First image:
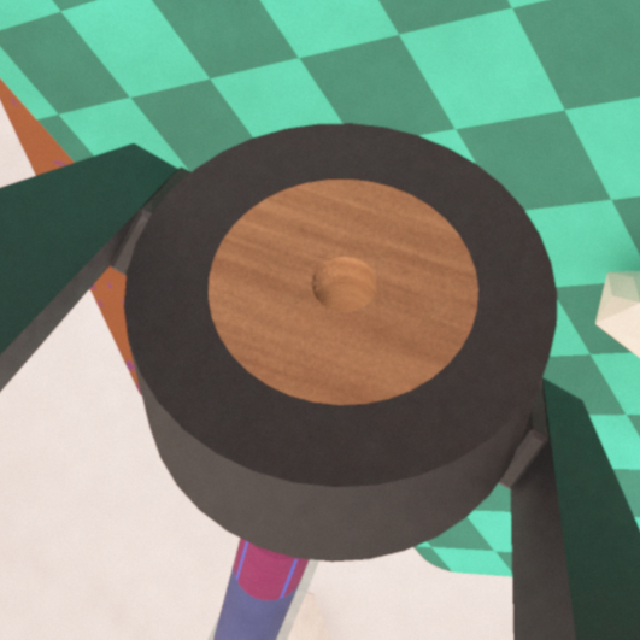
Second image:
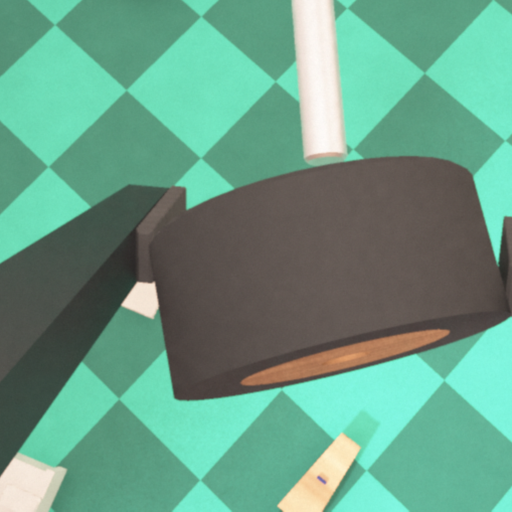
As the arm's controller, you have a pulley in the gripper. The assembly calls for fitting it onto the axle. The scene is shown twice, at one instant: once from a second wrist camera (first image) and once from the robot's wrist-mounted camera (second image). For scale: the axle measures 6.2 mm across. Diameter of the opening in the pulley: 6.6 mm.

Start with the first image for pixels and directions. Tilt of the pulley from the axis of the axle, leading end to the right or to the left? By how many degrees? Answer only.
Right, 8 deg
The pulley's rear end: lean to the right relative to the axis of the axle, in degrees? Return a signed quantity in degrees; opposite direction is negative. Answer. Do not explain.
-8
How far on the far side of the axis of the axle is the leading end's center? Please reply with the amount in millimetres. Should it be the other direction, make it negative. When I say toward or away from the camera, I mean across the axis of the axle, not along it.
-8.3
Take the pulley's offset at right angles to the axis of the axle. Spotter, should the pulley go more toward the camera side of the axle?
No
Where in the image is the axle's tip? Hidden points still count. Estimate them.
(341, 354)
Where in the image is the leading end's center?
(340, 377)
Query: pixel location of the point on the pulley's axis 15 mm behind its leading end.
(343, 306)
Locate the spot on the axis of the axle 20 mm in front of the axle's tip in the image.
(371, 266)
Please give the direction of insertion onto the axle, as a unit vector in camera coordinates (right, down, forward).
[-0.23, 0.59, 0.78]
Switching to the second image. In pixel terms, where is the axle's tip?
(326, 161)
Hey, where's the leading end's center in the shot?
(314, 213)
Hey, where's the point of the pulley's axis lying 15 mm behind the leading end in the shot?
(339, 325)
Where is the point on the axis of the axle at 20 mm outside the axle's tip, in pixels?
(338, 301)
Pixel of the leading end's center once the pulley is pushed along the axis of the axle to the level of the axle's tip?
(309, 147)
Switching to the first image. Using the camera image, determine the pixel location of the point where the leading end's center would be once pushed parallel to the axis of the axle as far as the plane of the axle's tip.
(327, 413)
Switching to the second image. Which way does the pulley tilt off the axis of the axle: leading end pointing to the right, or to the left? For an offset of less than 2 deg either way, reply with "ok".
Left
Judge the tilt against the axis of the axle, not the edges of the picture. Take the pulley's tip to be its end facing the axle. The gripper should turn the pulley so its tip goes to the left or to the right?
So the tip goes to the right.
